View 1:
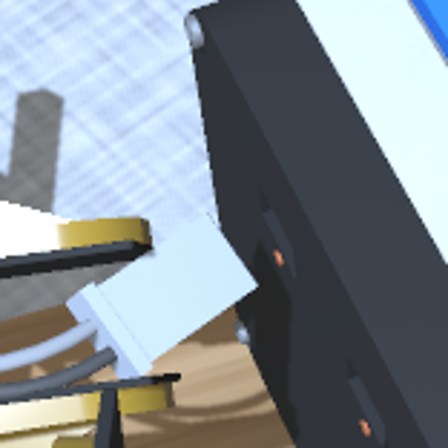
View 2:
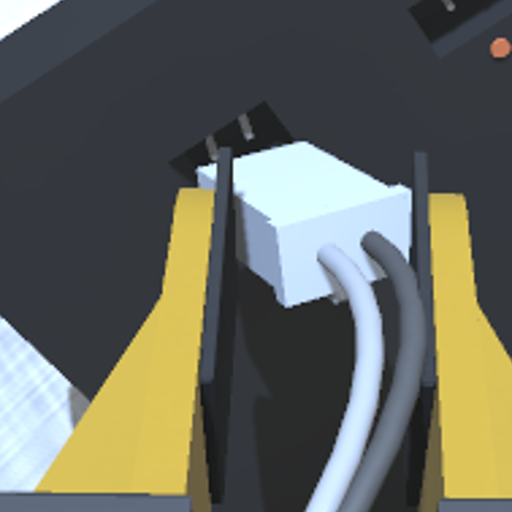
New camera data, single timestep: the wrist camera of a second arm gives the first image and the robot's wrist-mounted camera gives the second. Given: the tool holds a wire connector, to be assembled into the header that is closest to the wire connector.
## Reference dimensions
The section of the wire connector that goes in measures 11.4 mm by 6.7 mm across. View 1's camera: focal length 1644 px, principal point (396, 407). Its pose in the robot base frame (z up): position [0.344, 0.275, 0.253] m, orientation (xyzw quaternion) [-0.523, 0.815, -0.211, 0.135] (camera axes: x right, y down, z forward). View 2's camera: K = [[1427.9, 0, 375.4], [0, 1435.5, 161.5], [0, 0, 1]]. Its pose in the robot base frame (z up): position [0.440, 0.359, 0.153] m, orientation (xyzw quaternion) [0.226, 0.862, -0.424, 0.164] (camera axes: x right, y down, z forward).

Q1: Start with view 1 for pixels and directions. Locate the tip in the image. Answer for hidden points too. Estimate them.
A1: (225, 254)

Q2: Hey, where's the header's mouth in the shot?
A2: (277, 230)

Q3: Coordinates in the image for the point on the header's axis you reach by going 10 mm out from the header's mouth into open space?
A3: (206, 257)

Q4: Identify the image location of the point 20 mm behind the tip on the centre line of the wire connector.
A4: (105, 337)

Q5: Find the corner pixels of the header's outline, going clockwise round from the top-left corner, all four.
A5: (258, 182), (292, 249), (295, 279), (262, 213)

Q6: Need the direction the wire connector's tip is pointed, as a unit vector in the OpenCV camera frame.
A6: [0.70, -0.56, 0.44]

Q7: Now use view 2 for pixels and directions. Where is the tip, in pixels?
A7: (254, 186)

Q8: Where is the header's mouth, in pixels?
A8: (234, 154)

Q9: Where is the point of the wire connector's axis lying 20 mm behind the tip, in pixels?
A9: (347, 246)

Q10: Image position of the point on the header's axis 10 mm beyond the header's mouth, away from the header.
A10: (252, 210)

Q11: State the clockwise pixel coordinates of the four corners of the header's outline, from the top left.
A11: (167, 162), (264, 100), (300, 147), (205, 207)

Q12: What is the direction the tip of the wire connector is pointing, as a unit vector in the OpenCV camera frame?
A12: [-0.47, -0.24, 0.85]

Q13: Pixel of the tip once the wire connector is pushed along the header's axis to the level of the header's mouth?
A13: (240, 144)

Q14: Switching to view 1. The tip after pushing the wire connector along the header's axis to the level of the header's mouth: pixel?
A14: (280, 234)

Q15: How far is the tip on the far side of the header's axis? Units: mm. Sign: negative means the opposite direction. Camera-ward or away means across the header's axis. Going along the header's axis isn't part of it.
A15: -1.2

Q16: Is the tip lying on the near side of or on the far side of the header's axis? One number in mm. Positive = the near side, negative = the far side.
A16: +1.2

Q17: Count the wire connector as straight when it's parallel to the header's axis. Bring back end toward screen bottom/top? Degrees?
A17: Toward screen top, 13°

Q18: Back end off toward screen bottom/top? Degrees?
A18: Toward screen bottom, 13°

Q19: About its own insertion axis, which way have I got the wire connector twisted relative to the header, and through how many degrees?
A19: Clockwise, through 30 degrees.

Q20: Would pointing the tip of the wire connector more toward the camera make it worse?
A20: No

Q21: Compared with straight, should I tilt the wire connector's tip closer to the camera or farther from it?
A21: Closer to the camera.

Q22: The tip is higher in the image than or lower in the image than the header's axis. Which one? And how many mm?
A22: Lower, 0.6 mm

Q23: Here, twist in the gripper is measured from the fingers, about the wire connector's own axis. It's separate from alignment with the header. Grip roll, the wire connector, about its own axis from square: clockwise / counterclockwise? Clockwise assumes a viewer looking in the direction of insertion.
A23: Counterclockwise
